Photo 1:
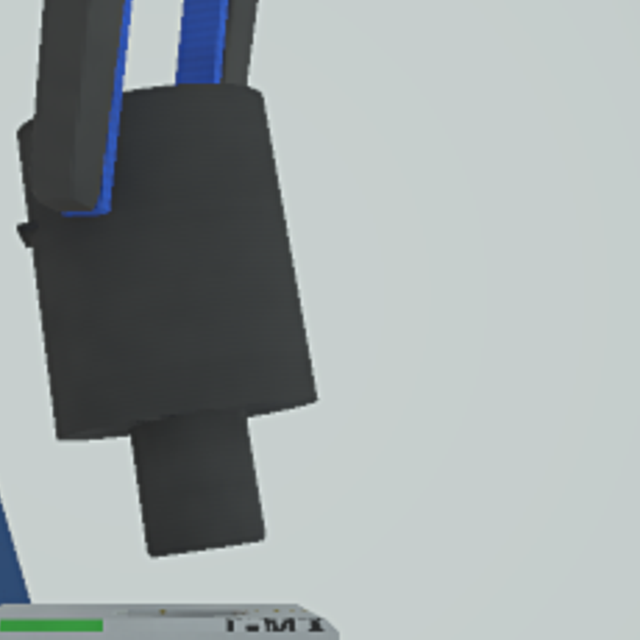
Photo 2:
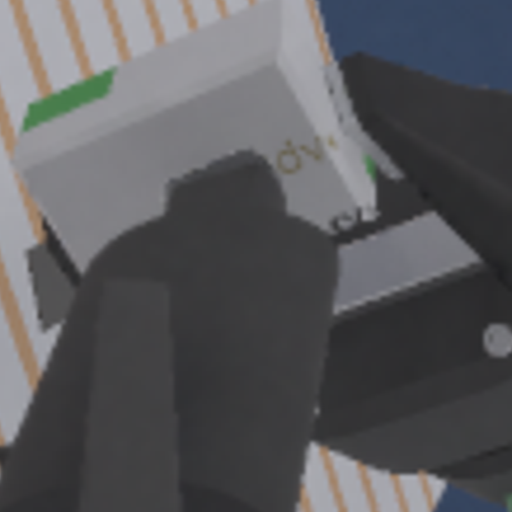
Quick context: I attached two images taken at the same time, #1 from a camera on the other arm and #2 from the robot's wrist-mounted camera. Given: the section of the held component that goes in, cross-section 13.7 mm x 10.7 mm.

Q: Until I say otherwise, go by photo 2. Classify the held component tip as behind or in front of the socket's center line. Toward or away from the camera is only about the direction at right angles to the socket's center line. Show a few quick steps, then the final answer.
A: Photo 2: tip at (230, 198), socket at (221, 195)
Photo 1: tip at (207, 549), socket at (181, 612)
Let g be the gap along the axis, d the offset away from photo 2's camera, and s the offset to the right in photo 2
s ≈ 1.1 mm
In photo 2 it looks 0.3 mm out along the axis: 0.55 g + 0.84 d = 0.3
In photo 1 it looks 6.9 mm out along the axis: 1.0 g - 0.06 d - 0.03 s = 6.9
Solving: g = 6.7 mm, d = -4.0 mm
So: in front
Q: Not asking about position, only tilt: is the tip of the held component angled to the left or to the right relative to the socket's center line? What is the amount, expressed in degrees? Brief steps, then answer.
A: Tip at (230, 198)
30 mm back along its center line: (176, 377)
If it were straight, that would be at (217, 368)
The difference has a component of 40.2 px to the left
At about 10.18 px/mm, that's 40.2 / 10.18 = 3.9 mm
Its rear end leans asin(3.9 / 30) = 7° that way, so its tip points to the right
So: right, 7 deg
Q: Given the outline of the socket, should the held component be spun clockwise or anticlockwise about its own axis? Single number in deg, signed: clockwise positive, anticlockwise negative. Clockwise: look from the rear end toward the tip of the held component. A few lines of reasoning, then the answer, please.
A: Across its tip, its midline runs from (182, 212) to (280, 184)
Matched to the socket, that would run from (183, 213) to (279, 183)
So it's rolled about 2° clockwise
So: -2
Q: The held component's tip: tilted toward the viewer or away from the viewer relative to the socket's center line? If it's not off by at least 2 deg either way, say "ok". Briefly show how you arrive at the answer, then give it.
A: Tip at (230, 198)
30 mm back along its center line: (176, 377)
If it were straight, that would be at (217, 368)
The difference has a component of 16.0 px away from the viewer
At about 8.09 px/mm, that's 16.0 / 8.09 = 2.0 mm
Its rear end leans asin(2.0 / 30) = 4° that way, so its tip points toward the viewer
So: toward
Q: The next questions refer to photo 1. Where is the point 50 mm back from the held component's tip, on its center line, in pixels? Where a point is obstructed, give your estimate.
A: (143, 135)
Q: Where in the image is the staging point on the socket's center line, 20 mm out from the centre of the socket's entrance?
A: (180, 429)
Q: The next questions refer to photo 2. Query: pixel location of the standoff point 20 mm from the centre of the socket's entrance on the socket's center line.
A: (212, 295)
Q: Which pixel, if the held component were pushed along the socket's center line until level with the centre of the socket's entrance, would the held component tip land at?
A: (232, 168)
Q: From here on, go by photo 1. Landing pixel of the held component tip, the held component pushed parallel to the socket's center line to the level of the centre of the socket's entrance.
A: (208, 610)
